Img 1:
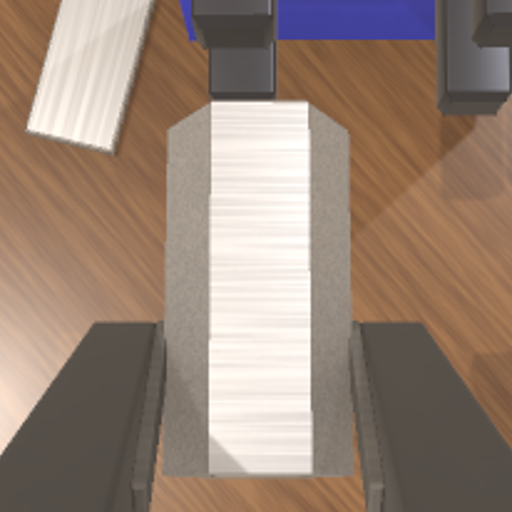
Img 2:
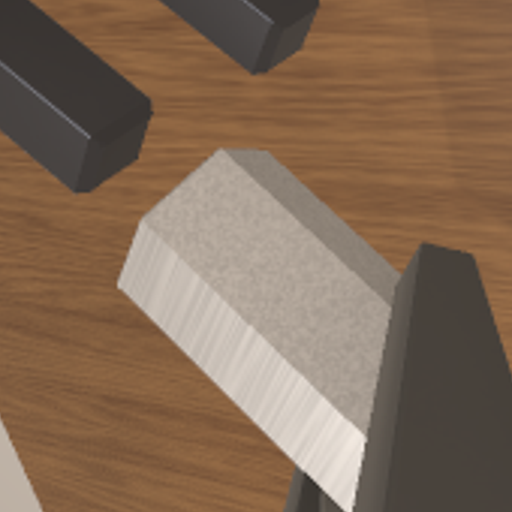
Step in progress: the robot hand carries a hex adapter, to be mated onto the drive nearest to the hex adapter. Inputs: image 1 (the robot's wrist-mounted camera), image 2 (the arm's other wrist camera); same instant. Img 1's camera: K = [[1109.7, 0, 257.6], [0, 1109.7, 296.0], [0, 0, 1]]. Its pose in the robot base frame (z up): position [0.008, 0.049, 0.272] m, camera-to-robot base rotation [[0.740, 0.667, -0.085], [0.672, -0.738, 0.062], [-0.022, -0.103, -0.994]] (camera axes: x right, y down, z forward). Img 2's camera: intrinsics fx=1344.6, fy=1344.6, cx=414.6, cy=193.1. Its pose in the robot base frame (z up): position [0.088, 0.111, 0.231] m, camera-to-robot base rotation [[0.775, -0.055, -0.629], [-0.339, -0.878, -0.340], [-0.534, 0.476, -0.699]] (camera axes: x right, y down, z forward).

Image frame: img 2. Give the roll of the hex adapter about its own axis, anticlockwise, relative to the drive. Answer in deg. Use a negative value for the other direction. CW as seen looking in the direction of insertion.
-2
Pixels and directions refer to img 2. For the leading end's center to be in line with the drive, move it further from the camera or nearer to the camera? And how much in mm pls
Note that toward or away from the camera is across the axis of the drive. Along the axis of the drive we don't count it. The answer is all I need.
4 mm further
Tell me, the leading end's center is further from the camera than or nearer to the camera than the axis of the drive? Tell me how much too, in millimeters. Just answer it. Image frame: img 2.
4 mm nearer
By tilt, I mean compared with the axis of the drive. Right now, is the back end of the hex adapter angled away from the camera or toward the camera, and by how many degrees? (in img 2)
Toward the camera, 3 degrees
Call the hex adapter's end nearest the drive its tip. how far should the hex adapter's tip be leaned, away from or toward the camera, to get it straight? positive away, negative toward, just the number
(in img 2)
-3°
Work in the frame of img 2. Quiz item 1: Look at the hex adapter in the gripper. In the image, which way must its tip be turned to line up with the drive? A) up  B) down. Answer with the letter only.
B
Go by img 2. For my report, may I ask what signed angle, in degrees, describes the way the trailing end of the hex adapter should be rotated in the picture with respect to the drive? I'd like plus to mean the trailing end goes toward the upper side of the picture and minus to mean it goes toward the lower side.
+4°
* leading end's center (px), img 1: (258, 128)
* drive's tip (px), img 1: (234, 39)
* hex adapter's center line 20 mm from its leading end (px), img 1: (258, 301)
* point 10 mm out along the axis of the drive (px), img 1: (233, 123)
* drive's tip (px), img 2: (121, 153)
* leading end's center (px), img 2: (191, 214)
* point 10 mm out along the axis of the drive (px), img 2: (191, 211)
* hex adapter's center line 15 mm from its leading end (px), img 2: (295, 314)
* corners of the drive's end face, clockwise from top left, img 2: (102, 145), (154, 112), (139, 160), (88, 194)
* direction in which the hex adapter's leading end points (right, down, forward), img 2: [-0.72, -0.65, 0.23]
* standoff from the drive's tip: 11 mm
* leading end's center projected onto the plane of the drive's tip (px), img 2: (109, 146)
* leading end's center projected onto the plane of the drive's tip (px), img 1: (258, 31)
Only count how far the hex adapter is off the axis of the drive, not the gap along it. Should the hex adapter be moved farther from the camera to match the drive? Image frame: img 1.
Yes
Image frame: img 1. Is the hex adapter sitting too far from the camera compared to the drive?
No
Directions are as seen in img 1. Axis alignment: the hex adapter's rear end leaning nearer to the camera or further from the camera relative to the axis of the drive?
nearer
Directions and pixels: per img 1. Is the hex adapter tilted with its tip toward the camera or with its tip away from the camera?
It's tilted 5° with its tip away from the camera.
